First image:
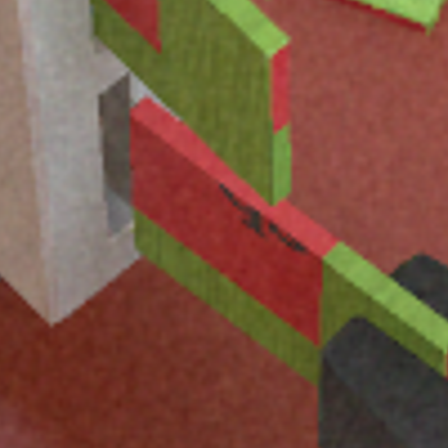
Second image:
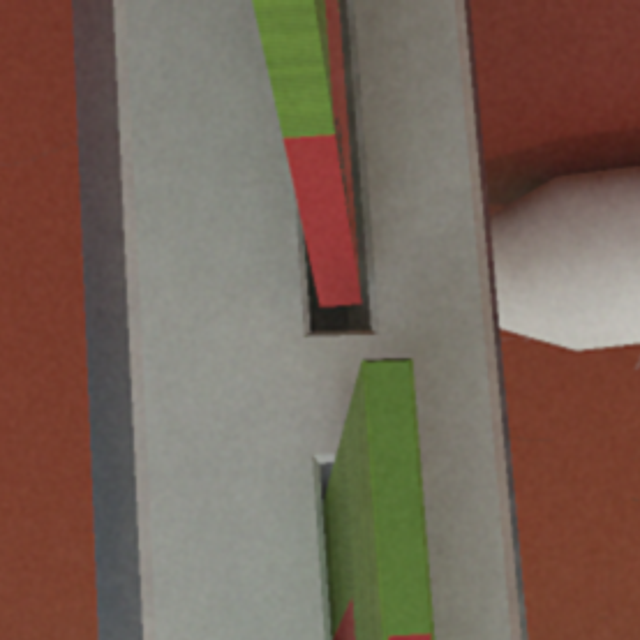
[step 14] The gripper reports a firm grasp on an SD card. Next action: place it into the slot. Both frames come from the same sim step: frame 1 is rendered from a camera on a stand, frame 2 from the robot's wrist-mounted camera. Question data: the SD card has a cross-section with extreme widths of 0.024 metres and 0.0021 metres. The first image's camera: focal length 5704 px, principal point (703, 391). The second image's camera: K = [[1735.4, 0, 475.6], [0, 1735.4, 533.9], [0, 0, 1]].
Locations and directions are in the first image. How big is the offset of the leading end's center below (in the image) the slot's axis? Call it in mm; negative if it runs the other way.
-0.1

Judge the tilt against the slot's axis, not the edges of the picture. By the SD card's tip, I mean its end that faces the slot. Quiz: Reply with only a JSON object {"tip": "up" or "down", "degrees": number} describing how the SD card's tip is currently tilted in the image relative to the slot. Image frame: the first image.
{"tip": "down", "degrees": 7}

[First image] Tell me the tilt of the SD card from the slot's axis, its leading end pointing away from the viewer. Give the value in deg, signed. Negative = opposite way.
-4
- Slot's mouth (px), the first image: (121, 158)
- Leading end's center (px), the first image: (138, 172)
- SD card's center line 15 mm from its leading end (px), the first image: (282, 281)
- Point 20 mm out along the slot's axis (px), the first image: (291, 323)
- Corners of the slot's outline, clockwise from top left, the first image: (100, 96), (132, 71), (141, 217), (112, 241)
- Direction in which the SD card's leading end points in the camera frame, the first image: [-0.78, -0.59, 0.20]
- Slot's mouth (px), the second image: (325, 106)
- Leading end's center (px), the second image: (325, 92)
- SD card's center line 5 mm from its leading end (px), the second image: (318, 45)
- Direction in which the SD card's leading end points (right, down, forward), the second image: [-0.01, 0.22, 0.98]
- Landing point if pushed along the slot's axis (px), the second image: (323, 107)
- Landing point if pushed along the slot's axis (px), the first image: (123, 157)
